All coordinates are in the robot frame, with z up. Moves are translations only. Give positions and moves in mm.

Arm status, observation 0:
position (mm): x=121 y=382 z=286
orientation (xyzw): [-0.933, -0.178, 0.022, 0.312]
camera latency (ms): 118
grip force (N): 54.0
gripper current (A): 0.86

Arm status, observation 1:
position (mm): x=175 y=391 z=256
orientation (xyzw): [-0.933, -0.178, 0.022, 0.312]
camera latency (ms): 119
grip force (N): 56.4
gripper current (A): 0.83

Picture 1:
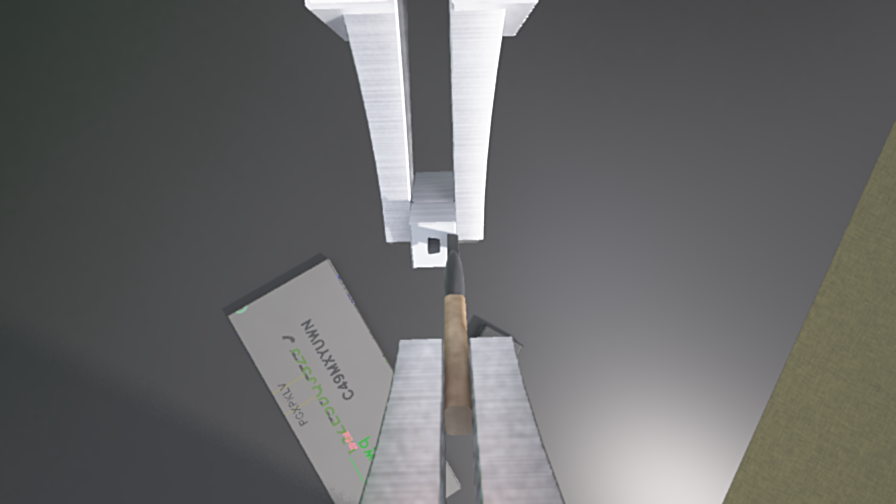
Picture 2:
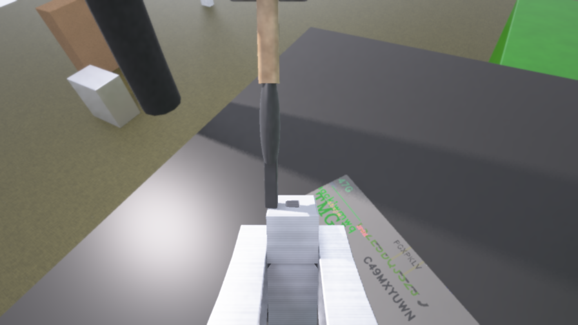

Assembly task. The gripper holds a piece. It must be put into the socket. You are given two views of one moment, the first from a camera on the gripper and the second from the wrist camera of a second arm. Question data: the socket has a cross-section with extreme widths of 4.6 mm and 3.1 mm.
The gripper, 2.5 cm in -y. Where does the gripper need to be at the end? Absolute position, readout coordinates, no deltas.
x=175 y=366 z=256

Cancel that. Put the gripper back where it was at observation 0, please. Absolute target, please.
x=121 y=382 z=286
